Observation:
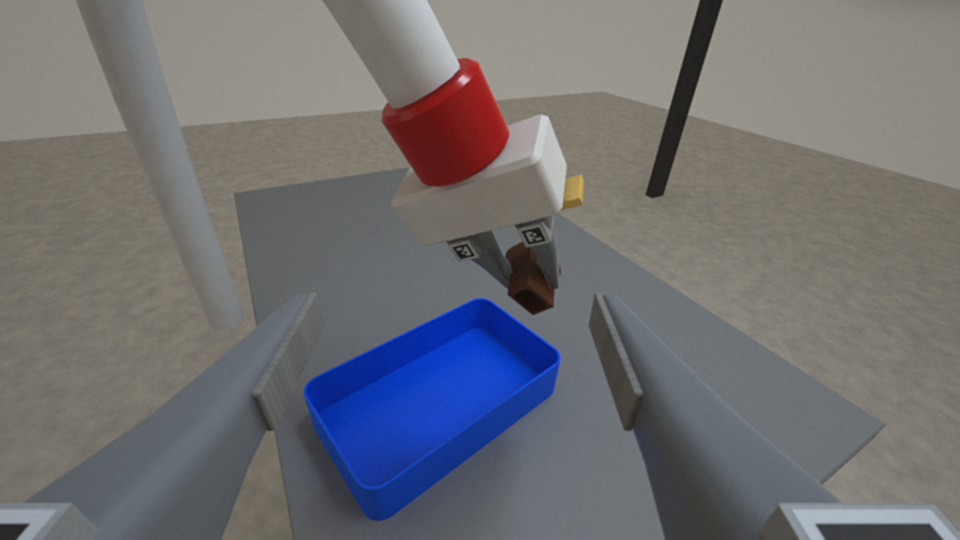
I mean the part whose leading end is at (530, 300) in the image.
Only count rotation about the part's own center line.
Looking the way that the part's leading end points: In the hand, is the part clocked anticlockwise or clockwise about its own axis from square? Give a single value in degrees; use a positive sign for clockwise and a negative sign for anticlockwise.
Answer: 16
